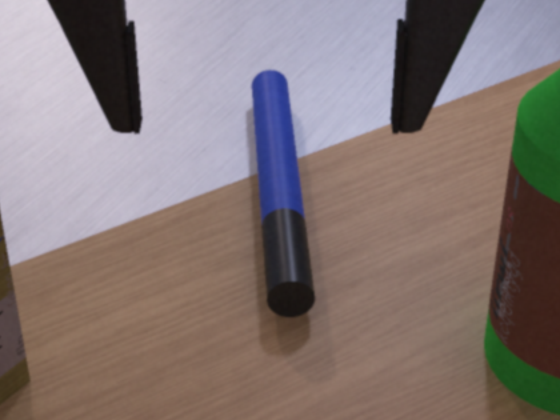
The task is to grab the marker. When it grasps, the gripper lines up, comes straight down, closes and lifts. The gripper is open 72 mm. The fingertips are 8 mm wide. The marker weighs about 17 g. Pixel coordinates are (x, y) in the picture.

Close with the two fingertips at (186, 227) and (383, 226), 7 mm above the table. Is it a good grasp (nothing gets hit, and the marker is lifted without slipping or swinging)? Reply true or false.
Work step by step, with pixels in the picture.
Way in: clear.
The fingers overlap it by 9 mm from their tips.
Width at the pads: 15 mm
Once gripped, the pads press on it head-on.
Weight: about 17 g
Center of mass: (278, 178), 29 mm horizontally from the middle of where it's gripped
The pads can hold that.
Answer: true
